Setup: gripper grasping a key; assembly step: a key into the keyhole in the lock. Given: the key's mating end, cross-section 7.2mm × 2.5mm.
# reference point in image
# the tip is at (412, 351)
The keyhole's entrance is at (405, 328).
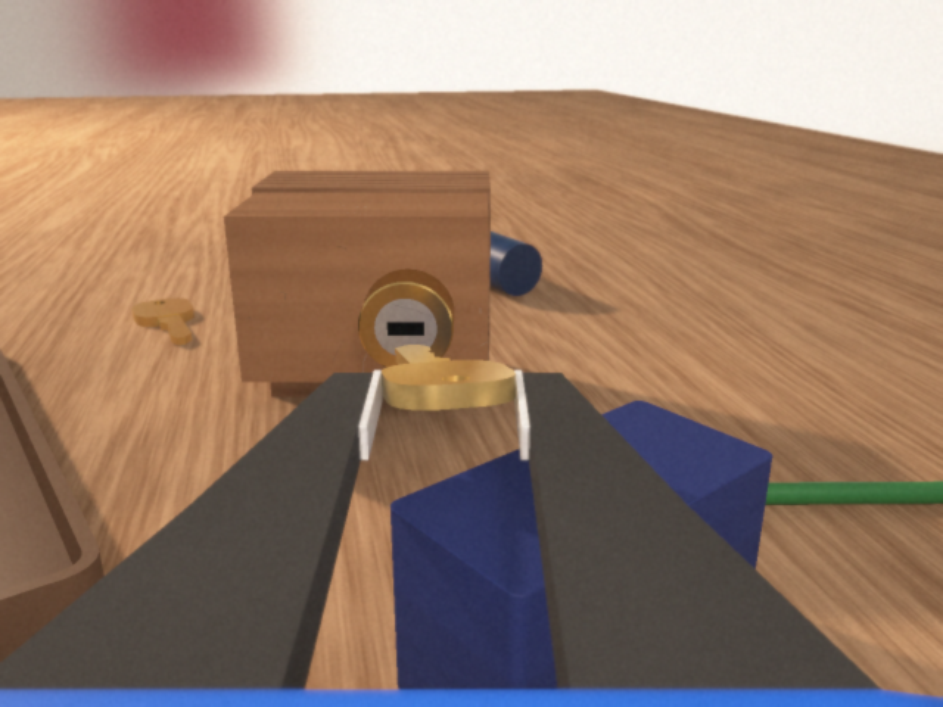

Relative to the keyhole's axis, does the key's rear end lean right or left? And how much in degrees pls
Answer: Right, 11°
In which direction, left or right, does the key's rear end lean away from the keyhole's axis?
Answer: Right
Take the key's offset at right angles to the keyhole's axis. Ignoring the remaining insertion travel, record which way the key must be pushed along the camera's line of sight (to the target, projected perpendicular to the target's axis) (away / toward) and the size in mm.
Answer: Away, 3.1 mm
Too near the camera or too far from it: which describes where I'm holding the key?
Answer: Too near the camera.
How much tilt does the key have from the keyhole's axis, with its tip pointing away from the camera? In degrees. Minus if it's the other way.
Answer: 15
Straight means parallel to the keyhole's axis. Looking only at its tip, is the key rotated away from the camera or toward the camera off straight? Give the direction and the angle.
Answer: Away from the camera, 15°
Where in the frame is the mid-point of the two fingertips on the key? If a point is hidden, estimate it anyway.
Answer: (448, 385)
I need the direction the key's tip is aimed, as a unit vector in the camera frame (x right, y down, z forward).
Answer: [-0.23, -0.15, 0.96]
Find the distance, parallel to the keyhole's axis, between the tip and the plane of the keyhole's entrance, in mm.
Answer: 20.2 mm
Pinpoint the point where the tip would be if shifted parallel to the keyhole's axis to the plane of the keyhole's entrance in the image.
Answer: (418, 316)
